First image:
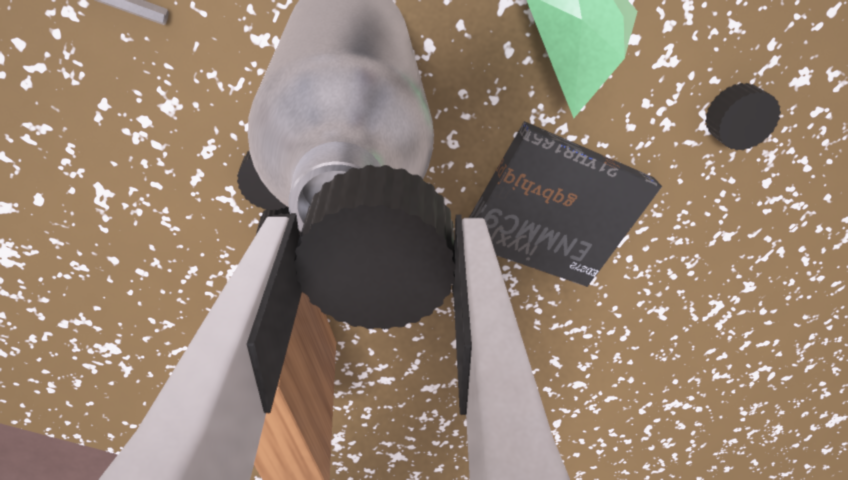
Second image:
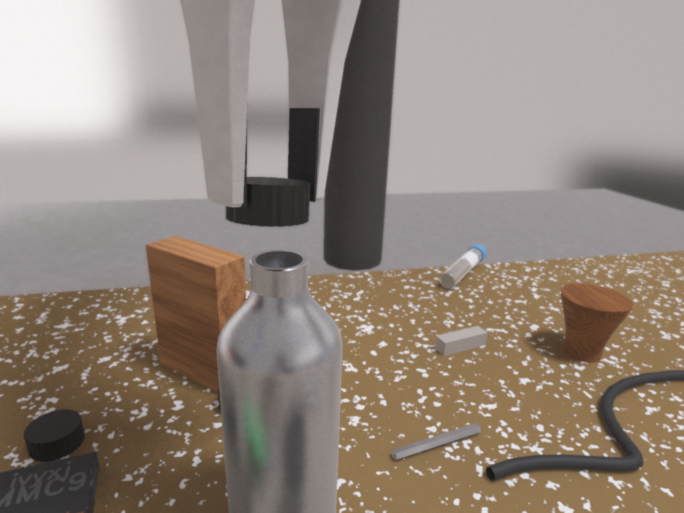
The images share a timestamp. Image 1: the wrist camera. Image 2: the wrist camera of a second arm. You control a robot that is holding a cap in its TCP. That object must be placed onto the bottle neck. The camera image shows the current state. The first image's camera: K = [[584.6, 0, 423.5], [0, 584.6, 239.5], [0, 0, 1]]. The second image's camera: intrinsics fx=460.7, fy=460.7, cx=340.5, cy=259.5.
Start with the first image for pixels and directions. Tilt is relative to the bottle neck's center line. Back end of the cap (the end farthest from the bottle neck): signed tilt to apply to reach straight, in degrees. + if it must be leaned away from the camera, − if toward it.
-4°

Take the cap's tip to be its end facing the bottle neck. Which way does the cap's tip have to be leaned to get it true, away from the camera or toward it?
Away

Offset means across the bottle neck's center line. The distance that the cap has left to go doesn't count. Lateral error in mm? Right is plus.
8 mm

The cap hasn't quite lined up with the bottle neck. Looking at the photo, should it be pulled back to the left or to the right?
It should be pulled back to the left.

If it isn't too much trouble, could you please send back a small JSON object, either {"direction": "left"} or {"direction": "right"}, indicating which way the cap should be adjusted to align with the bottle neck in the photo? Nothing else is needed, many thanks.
{"direction": "left"}

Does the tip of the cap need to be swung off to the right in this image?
No.

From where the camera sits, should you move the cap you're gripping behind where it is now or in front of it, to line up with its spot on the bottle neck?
Behind

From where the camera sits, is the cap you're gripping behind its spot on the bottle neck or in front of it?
In front

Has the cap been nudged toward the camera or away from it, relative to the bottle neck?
Toward it
